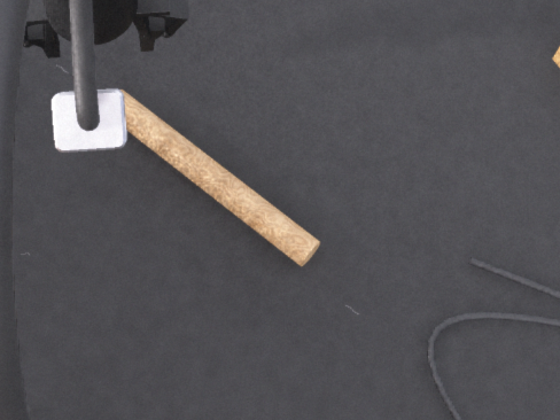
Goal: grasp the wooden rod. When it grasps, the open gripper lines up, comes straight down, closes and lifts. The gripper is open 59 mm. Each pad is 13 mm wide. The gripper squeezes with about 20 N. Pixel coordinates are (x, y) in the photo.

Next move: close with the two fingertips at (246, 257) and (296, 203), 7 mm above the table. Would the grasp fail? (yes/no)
no
